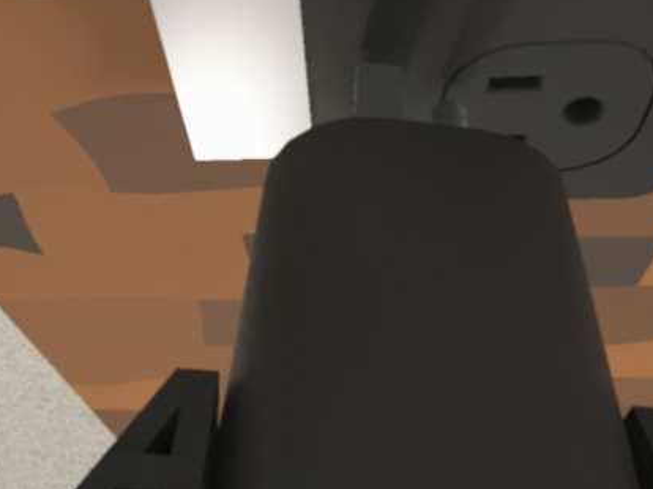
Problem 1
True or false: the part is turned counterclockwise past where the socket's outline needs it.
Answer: False
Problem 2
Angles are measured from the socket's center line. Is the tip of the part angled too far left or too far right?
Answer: Too far right
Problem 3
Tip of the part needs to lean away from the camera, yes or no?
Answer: No
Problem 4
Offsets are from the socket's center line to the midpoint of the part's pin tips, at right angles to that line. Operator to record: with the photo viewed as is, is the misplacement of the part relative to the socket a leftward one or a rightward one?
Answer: Leftward
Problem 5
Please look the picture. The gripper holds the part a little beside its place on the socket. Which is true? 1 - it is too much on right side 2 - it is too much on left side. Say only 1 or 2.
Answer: 2
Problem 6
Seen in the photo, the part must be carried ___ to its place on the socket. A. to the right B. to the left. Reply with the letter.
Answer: A
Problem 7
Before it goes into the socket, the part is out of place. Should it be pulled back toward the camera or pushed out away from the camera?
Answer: Pushed out
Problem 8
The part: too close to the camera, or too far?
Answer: Too close
